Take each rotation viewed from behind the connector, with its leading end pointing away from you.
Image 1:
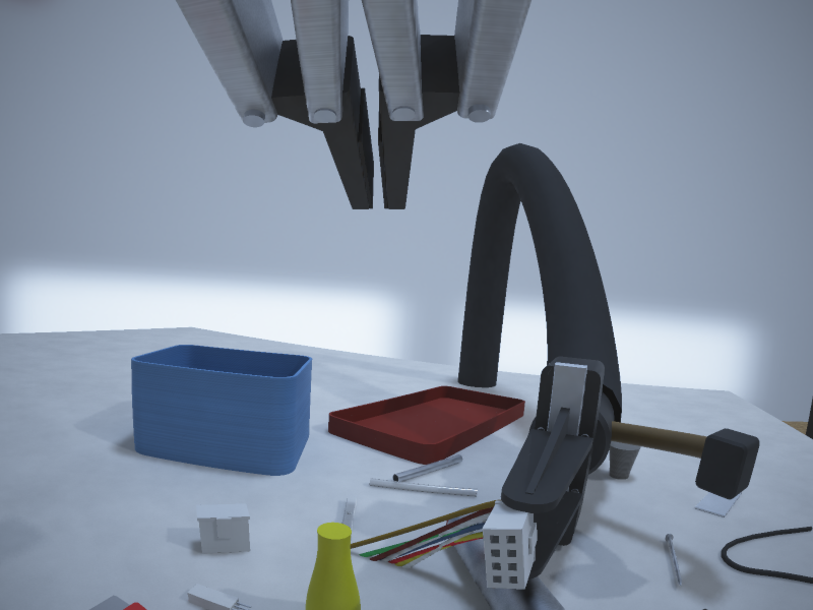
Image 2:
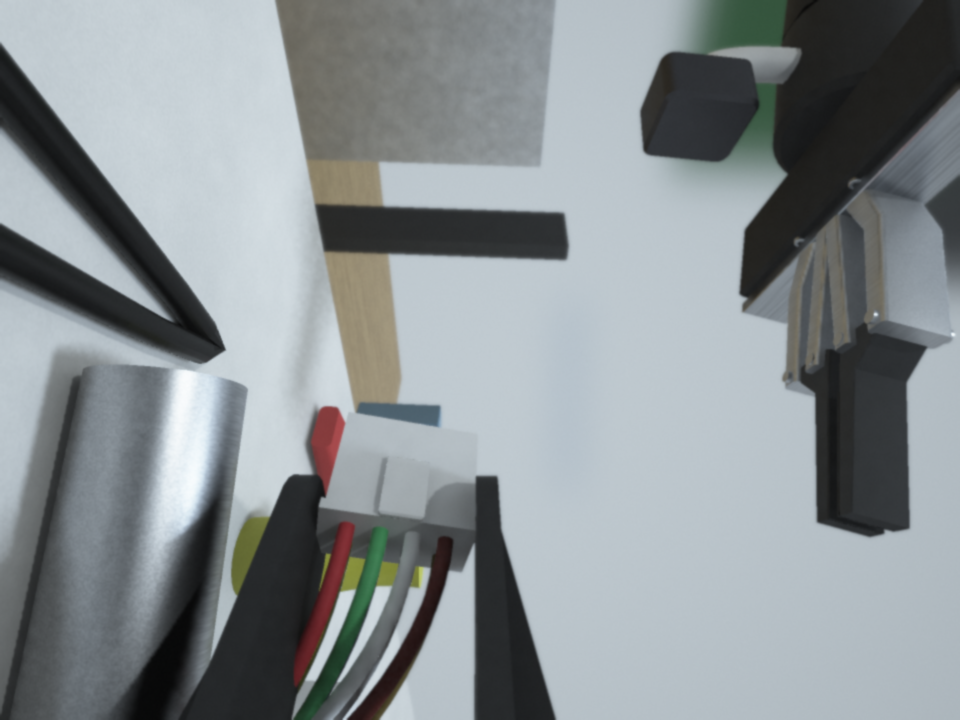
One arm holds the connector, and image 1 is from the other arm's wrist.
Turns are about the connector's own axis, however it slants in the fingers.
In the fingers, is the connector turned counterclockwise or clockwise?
Clockwise
